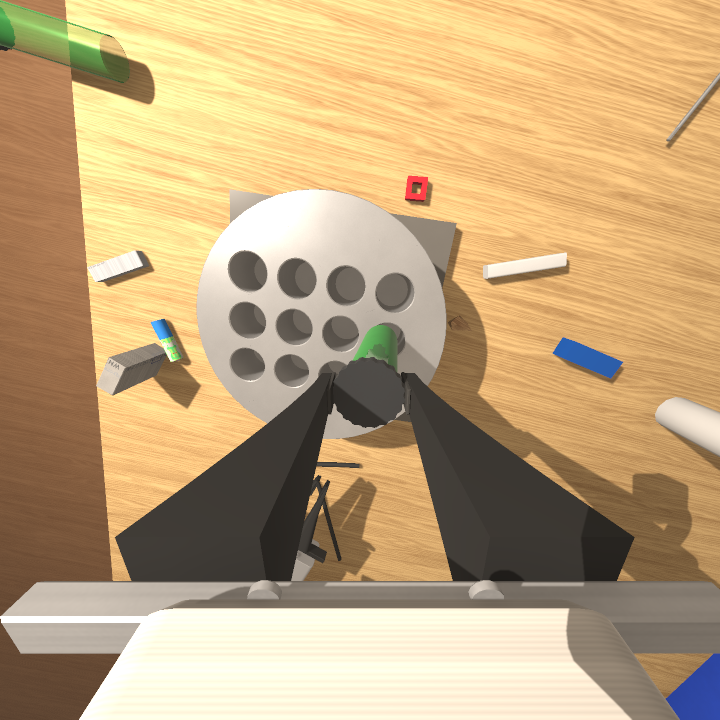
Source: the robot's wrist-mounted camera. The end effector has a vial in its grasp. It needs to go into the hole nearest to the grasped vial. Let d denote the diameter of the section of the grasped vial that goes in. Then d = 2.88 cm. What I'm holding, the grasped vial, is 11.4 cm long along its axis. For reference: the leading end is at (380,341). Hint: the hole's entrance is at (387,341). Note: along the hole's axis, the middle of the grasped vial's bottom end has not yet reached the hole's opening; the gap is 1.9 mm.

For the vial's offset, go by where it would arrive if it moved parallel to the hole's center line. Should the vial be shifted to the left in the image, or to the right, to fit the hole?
It should be shifted to the right.

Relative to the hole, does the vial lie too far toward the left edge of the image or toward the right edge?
It lies too far toward the left edge.
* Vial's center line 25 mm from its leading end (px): (379,348)
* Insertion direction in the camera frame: [0.04, -0.31, 0.95]
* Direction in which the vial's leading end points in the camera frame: [0.11, -0.31, 0.95]
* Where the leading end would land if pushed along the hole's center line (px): (380,340)
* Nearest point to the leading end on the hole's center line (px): (387,341)
